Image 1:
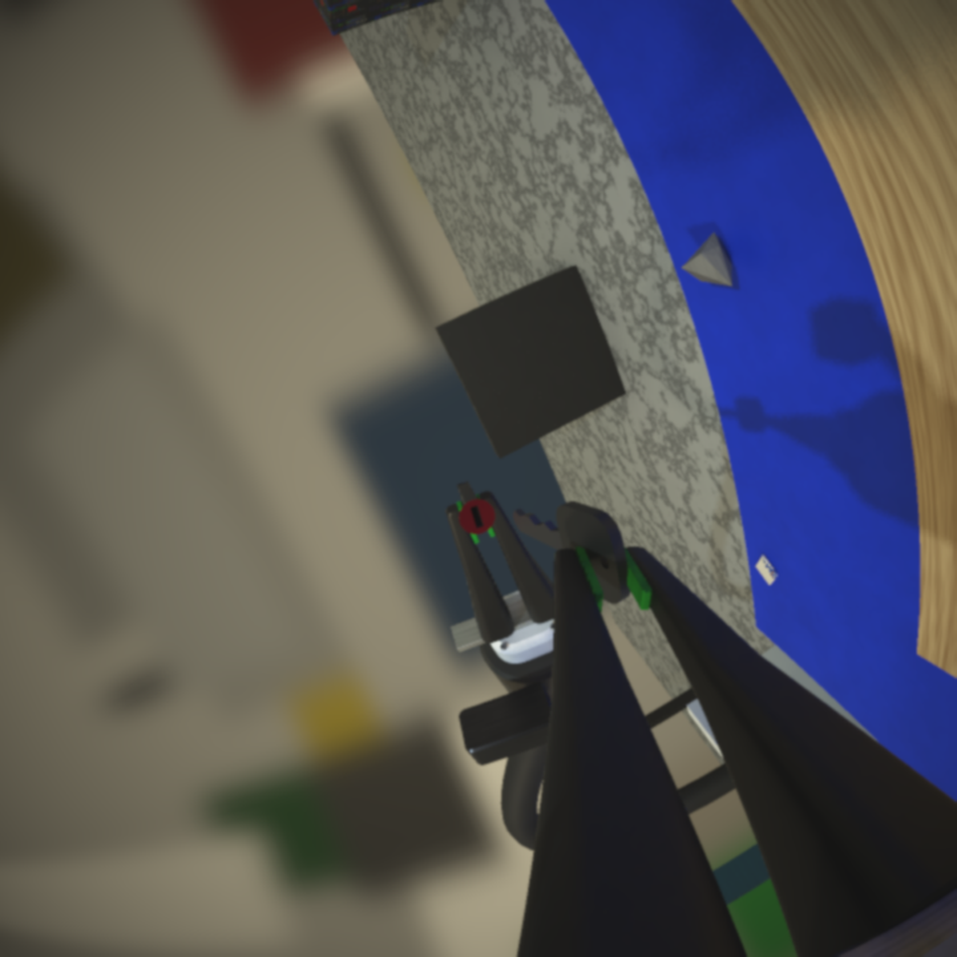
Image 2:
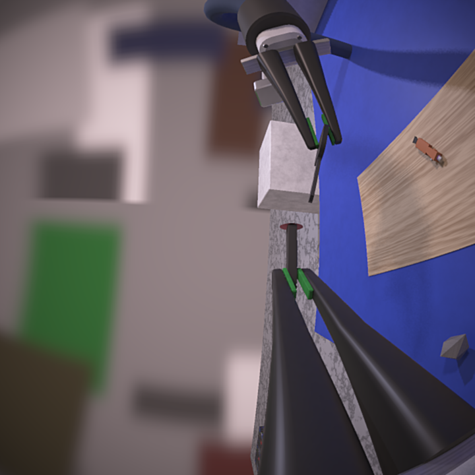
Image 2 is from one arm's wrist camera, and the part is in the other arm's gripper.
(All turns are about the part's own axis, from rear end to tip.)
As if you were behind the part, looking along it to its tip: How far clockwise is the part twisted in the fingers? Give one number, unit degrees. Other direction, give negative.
-15.9
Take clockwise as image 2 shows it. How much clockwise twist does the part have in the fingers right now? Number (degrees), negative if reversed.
15.9
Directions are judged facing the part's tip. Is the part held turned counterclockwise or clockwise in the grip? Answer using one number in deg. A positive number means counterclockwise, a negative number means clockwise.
-15.9
